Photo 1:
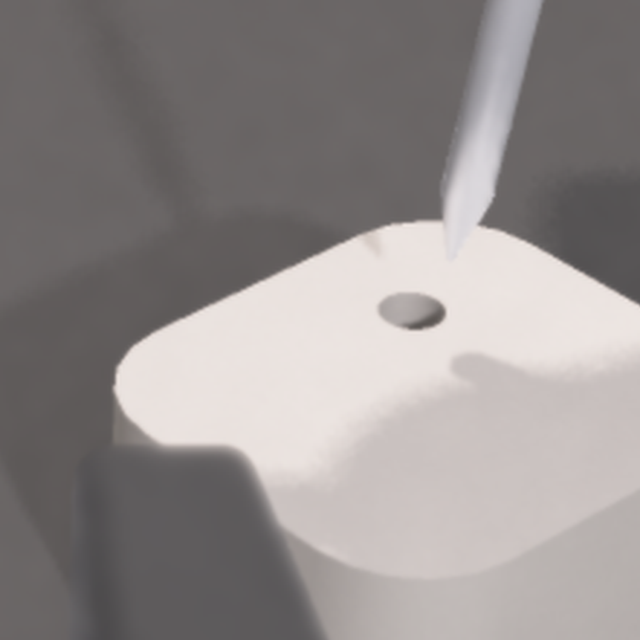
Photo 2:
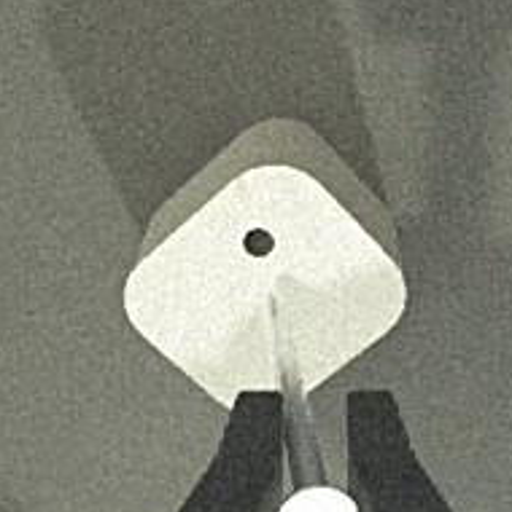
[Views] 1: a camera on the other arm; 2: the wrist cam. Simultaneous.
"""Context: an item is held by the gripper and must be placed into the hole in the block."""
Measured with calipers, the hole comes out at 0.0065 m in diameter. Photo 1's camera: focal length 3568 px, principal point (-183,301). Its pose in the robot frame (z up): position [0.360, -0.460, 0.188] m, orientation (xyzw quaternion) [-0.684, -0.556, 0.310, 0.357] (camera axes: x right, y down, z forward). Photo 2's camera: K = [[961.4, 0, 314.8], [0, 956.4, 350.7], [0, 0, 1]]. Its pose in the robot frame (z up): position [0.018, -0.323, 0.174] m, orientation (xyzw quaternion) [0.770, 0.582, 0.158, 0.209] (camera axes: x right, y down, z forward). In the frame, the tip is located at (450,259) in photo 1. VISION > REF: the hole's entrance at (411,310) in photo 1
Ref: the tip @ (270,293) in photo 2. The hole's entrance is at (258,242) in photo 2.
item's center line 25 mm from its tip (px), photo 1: (508,26)
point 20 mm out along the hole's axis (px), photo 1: (426,131)
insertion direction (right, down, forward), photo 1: [0.03, 0.83, 0.55]
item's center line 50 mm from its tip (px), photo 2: (300,440)
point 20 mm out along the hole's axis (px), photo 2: (253,287)
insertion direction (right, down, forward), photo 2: [0.00, -0.51, 0.86]
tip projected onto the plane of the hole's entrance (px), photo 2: (272,271)
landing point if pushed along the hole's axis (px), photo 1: (442,348)
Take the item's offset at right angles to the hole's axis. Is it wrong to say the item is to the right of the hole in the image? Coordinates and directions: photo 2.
No
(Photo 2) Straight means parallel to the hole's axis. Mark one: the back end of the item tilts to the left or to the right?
right
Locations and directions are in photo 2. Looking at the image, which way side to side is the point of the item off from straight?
Left
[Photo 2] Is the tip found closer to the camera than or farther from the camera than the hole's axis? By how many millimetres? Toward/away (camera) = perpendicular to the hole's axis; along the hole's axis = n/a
farther, 6 mm
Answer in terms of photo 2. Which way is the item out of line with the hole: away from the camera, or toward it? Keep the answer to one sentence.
It is out of line away from the camera.
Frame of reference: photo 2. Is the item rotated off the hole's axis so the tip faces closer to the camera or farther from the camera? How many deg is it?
farther, 1 deg
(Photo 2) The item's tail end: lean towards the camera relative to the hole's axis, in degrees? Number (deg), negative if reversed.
1
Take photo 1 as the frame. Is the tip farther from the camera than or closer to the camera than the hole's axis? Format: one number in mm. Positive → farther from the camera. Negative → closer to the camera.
-6
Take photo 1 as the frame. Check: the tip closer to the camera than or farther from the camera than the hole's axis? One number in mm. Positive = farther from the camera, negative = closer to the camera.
-6
